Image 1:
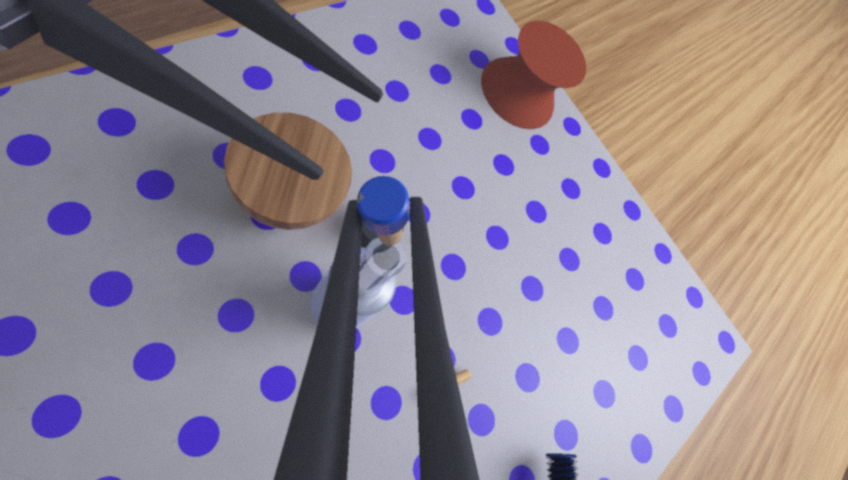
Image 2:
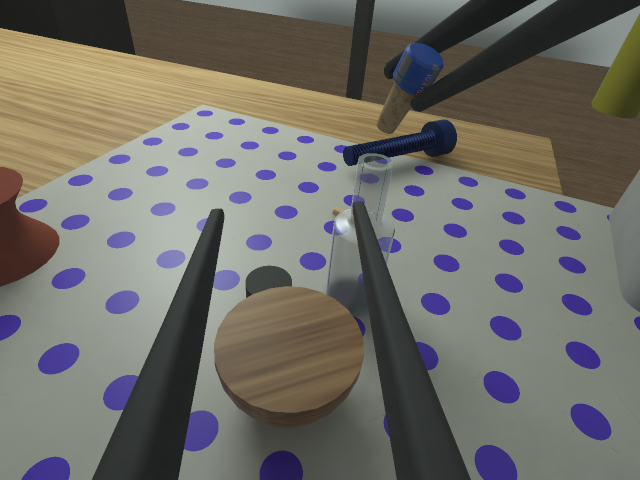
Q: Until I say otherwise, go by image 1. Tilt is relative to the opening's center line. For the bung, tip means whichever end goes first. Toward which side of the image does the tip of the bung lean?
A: Right
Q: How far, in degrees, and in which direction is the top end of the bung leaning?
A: 21° to the left
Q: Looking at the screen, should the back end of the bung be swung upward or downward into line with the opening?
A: upward
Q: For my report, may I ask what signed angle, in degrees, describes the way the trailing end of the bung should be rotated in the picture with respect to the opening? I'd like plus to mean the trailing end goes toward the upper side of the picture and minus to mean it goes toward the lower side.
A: +4°
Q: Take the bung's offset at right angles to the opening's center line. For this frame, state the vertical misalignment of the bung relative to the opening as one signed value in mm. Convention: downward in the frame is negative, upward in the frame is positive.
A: +2.1 mm
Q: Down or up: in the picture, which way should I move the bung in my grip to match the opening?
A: down
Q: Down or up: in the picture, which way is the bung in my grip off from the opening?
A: up
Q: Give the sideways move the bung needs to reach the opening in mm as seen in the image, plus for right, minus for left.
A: +4.8 mm
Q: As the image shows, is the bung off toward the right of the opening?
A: No
